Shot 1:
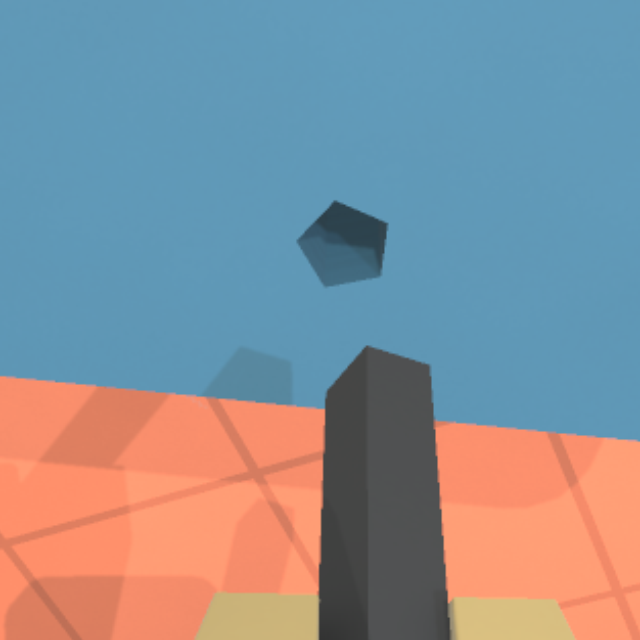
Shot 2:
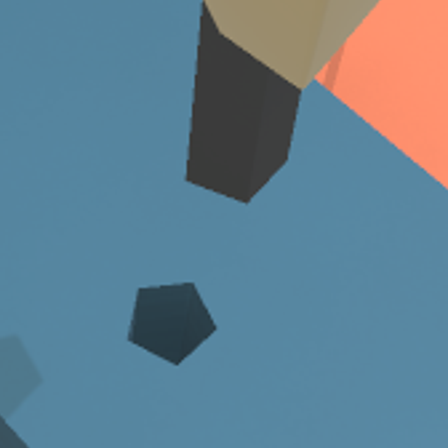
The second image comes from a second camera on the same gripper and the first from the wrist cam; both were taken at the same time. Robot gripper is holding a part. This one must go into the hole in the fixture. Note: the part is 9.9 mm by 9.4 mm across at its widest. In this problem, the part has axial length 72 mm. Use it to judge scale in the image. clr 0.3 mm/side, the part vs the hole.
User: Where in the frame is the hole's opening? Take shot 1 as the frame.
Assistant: [344, 246]
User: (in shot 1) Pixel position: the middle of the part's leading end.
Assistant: [382, 393]
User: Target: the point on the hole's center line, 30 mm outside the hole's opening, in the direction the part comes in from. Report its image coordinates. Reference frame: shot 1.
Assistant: [344, 364]
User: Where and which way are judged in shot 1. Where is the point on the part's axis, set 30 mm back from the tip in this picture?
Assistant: [387, 590]
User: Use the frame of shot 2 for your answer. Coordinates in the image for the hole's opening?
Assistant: [170, 320]
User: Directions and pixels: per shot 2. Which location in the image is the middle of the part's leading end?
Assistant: [232, 156]
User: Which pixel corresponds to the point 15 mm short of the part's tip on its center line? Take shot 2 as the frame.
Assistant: [245, 63]
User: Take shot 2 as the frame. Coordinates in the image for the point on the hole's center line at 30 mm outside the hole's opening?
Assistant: [192, 181]
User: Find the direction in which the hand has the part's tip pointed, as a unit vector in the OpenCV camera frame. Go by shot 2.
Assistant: [-0.11, 0.66, 0.74]
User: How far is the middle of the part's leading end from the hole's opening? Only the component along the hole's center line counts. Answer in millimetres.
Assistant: 37.3 mm
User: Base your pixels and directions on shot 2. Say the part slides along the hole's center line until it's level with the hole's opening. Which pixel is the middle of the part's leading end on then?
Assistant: [197, 334]
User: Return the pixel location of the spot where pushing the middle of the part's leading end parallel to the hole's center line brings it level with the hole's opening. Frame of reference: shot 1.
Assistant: [375, 239]
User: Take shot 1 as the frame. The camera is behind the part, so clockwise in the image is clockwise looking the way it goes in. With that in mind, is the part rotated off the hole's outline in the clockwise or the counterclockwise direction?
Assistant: It's rotated off in the counterclockwise direction.
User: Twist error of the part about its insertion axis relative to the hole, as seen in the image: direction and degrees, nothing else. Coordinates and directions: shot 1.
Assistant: counterclockwise 5°
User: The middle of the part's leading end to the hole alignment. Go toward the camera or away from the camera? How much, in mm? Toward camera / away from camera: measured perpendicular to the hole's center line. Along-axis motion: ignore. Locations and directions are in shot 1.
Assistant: away, 0.6 mm
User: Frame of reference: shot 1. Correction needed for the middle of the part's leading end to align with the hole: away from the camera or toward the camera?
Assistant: away
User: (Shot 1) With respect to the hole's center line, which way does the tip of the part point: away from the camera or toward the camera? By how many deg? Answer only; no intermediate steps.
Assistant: toward, 2°
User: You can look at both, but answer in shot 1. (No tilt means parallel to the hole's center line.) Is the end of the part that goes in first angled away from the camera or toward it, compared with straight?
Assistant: toward
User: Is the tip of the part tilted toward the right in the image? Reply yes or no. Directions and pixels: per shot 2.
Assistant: yes
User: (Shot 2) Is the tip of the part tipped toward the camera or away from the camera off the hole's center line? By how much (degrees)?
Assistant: away, 2°
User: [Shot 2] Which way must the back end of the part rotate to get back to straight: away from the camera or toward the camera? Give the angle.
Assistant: Away from the camera, 2°
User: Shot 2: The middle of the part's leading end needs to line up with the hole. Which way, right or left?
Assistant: left
